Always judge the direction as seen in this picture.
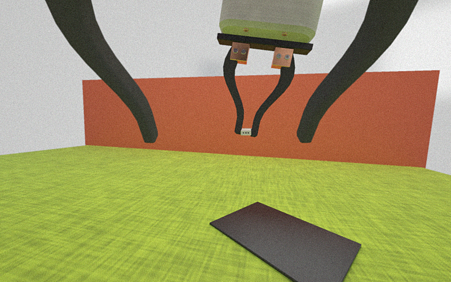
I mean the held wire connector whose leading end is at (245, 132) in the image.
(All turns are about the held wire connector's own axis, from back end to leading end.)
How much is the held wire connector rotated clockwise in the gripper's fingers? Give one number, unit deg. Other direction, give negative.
-11
